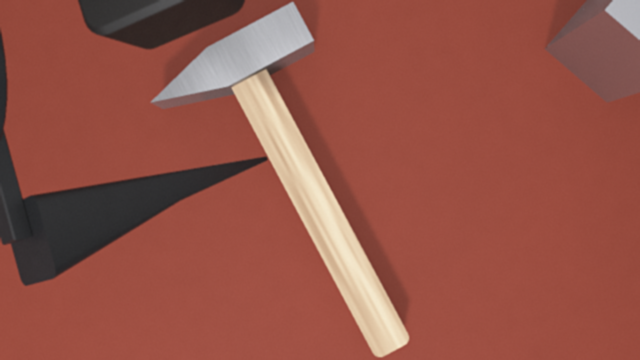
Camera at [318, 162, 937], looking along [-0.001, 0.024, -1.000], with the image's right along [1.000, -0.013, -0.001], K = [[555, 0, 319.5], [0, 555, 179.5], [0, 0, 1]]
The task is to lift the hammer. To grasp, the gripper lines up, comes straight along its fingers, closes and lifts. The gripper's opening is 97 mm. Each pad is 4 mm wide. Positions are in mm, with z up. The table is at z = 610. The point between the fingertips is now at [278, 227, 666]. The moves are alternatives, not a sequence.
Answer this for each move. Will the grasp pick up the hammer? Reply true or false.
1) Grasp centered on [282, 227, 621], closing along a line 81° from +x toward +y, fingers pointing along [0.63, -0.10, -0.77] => true
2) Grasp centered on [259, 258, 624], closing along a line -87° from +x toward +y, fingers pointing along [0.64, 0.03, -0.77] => true
